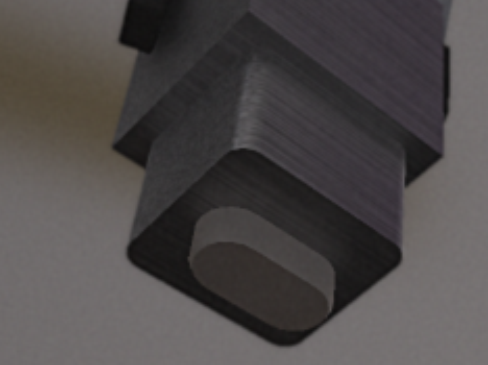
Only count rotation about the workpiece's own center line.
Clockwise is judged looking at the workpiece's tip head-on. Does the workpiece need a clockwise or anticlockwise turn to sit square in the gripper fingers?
Anticlockwise
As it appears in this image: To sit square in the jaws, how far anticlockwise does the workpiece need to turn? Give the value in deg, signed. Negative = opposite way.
+22
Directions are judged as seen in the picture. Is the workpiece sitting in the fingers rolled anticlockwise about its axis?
No
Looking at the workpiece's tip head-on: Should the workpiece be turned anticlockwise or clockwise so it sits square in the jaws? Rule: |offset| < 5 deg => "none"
Anticlockwise
